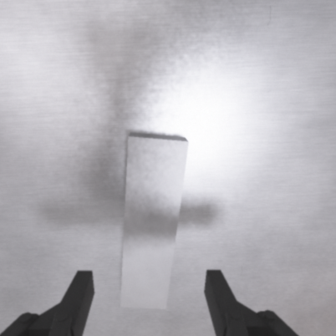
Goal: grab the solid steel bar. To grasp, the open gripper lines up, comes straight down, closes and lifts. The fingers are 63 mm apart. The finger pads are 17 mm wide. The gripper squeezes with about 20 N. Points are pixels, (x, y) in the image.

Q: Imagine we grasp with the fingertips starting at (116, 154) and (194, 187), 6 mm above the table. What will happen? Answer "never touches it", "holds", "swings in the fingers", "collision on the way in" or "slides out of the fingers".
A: swings in the fingers
